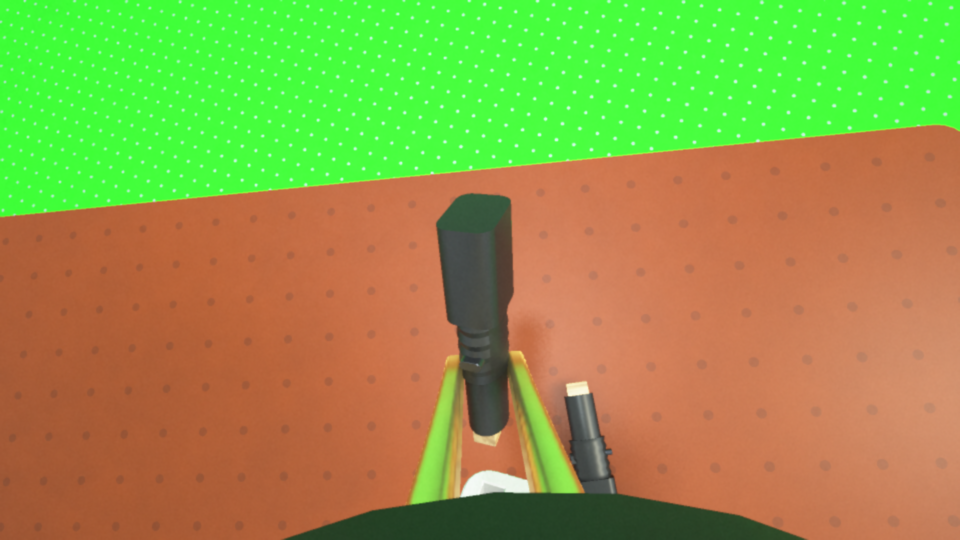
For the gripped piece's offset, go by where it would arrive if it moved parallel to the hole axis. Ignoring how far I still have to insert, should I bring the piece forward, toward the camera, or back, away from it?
I should bring it forward.

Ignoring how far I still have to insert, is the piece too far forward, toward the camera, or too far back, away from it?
It's too far back.

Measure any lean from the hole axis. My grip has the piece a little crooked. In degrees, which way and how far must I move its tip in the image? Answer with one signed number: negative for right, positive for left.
3°

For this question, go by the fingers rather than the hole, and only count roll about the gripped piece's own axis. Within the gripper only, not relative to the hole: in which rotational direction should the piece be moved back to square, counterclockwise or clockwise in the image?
Counterclockwise
